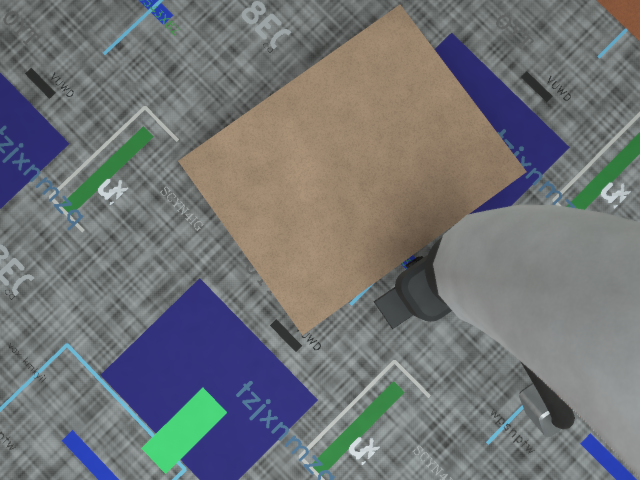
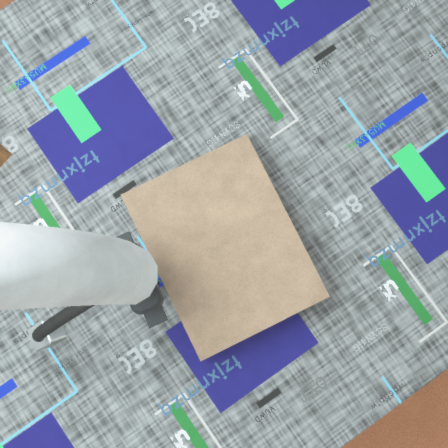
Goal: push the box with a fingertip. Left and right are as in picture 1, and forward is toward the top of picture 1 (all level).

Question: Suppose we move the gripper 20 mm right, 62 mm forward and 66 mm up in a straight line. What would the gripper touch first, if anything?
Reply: The box
